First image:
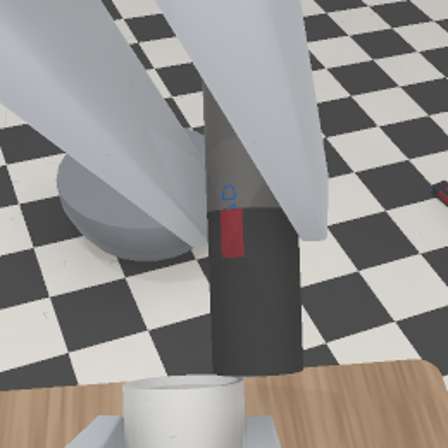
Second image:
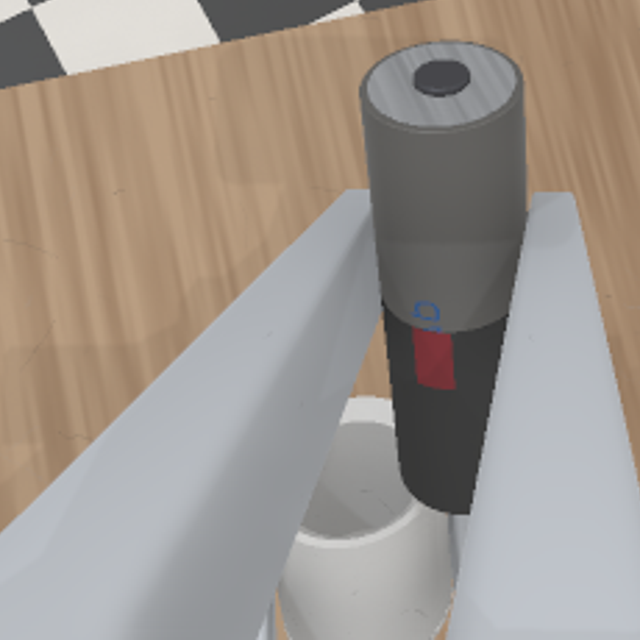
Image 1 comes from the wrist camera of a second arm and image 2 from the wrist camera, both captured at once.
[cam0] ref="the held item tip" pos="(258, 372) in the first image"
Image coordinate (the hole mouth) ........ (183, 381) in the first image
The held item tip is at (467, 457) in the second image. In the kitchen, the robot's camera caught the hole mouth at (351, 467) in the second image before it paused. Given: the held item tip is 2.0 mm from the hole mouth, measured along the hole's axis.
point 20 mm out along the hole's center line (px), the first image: (180, 296)
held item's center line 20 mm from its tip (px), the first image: (255, 285)
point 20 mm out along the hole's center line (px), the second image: (338, 375)
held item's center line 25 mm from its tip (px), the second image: (459, 339)
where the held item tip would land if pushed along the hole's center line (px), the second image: (468, 466)
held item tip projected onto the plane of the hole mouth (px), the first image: (258, 381)
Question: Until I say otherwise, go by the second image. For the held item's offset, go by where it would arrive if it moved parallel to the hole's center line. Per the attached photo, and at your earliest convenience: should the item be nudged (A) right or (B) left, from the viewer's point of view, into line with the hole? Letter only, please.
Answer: B
